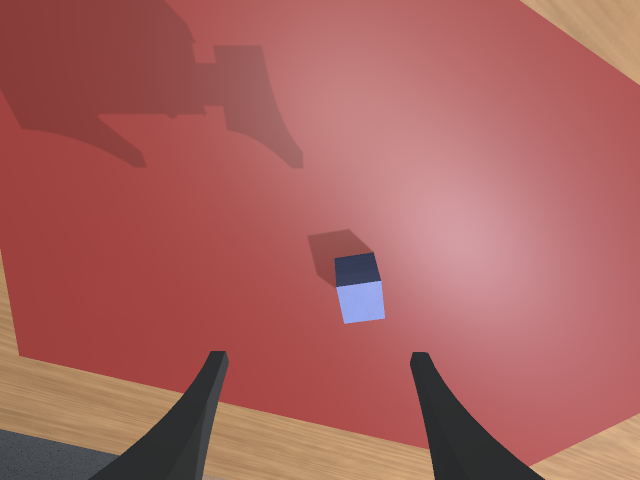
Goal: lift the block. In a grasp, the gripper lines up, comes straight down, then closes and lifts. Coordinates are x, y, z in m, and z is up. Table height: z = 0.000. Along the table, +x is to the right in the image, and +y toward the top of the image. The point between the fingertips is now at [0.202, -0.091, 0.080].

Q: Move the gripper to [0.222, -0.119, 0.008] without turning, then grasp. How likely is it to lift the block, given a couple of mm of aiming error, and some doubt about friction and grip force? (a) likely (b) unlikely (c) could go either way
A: a
